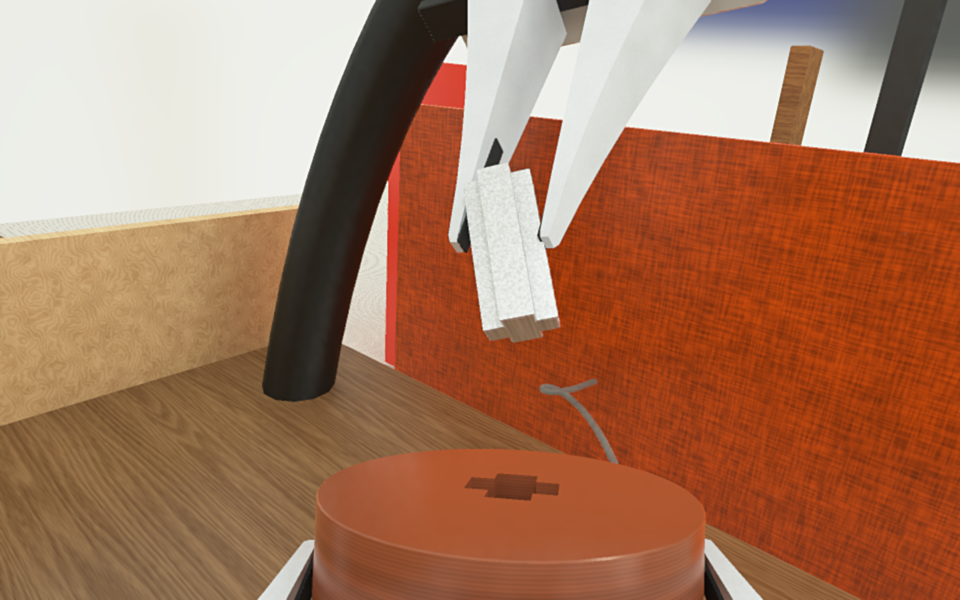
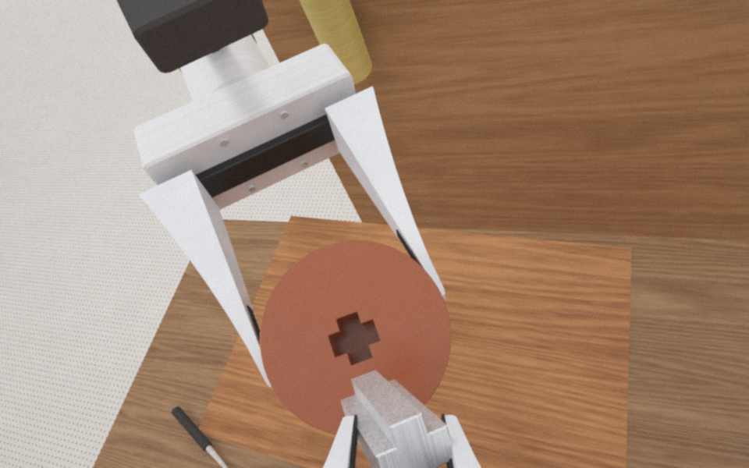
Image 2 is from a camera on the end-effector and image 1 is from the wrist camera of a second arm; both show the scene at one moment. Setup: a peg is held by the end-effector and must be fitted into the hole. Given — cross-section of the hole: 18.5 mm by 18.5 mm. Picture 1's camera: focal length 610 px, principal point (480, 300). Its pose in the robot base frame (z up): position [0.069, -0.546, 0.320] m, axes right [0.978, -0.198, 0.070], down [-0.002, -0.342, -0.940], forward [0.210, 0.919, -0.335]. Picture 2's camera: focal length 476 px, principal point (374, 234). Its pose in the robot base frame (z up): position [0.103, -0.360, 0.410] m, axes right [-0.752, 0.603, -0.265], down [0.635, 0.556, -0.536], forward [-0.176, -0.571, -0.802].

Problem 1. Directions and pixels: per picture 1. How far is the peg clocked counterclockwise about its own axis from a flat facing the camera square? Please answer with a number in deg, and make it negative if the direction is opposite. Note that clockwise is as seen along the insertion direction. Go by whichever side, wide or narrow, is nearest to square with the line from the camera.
-5
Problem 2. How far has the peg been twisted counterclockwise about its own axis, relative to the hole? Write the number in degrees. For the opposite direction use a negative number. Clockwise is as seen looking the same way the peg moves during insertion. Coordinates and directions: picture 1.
-1
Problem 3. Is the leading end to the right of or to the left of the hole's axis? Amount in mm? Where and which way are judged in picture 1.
Right, 1.1 mm
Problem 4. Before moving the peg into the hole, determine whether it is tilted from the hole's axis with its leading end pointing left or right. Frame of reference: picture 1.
Right
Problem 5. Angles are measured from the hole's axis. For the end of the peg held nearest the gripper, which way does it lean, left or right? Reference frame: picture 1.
left
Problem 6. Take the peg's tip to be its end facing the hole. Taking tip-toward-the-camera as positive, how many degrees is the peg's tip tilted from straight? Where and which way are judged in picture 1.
20 degrees
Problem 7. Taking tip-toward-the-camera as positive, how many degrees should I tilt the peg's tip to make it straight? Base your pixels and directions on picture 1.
-20 degrees
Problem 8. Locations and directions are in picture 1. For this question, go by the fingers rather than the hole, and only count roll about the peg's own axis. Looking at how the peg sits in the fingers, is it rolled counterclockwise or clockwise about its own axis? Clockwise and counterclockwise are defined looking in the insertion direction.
Counterclockwise
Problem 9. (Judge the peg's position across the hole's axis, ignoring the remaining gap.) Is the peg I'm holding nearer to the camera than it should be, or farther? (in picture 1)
It's farther than it should be.
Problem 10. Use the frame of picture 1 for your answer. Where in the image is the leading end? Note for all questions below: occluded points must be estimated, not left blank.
(522, 330)
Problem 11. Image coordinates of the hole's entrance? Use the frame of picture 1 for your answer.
(512, 485)
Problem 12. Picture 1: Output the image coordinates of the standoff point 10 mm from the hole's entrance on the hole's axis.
(514, 436)
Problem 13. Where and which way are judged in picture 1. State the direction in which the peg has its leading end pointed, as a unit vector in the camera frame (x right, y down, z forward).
[0.13, 0.92, -0.37]
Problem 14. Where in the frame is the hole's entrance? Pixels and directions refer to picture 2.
(354, 338)
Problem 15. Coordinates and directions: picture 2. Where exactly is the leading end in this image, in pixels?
(371, 401)
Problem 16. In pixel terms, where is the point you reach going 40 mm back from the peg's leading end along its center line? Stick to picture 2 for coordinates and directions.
(414, 454)
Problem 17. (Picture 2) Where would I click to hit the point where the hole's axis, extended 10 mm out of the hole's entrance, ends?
(351, 336)
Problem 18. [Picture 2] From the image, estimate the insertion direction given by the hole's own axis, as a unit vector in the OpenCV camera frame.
[0.06, 0.27, 0.96]
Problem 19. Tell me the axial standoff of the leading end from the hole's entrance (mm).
31.3 mm
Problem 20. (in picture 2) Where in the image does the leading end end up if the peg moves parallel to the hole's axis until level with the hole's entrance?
(376, 395)
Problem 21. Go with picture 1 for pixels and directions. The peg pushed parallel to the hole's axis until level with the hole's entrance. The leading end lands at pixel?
(518, 460)
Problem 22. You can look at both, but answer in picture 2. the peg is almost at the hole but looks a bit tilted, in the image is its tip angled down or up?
its tip is angled up.
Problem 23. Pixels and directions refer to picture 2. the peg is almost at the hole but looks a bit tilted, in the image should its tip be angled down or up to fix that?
its tip should be angled down.
